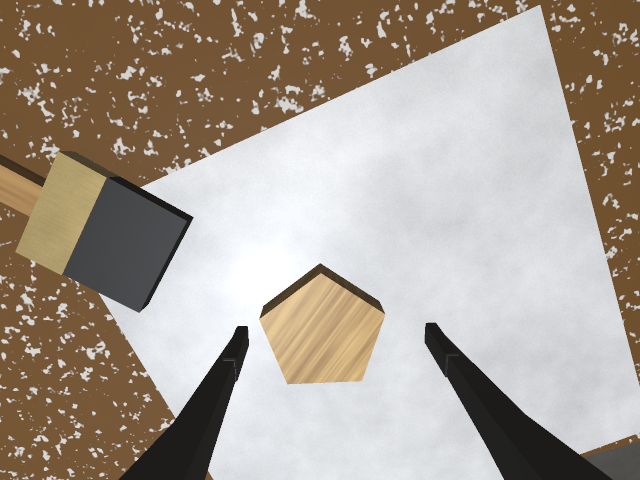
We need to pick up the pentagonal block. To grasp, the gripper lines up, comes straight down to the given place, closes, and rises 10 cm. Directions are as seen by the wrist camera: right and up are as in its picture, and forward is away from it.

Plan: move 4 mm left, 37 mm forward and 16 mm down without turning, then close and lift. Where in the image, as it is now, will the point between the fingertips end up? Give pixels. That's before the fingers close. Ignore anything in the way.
(327, 345)

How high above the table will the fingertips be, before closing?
24 mm

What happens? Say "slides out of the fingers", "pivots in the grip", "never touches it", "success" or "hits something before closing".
never touches it

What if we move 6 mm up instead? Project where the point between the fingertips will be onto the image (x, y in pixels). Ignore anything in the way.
(337, 320)

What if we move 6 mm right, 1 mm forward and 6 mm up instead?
(351, 319)

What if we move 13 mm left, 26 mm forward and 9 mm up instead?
(309, 304)
